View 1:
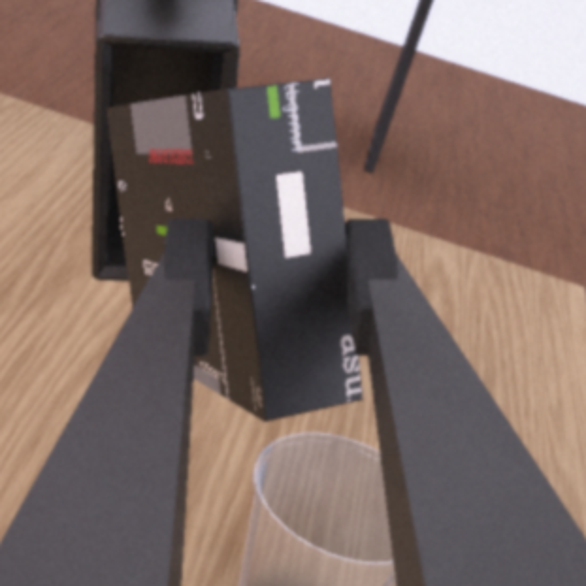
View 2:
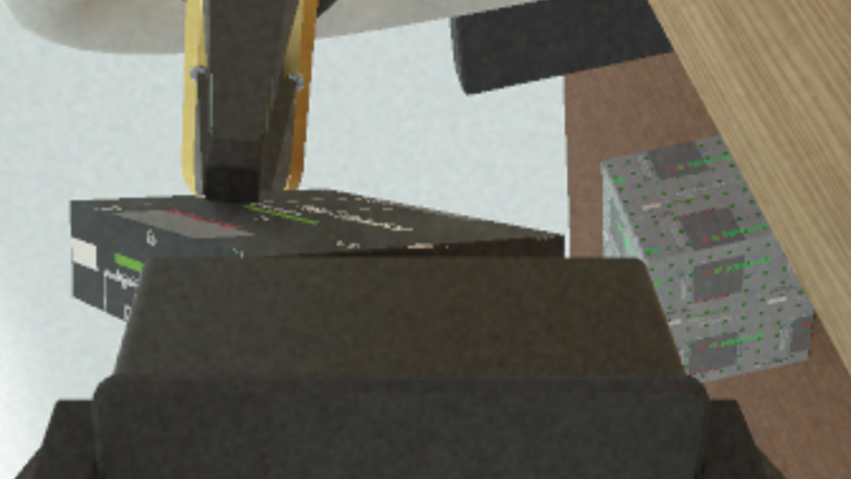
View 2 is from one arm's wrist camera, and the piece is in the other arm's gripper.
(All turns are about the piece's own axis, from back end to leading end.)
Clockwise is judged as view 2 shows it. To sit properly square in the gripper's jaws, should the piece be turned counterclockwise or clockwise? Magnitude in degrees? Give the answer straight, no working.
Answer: counterclockwise, 7°
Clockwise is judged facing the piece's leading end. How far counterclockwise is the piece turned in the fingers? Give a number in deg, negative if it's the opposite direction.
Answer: -7
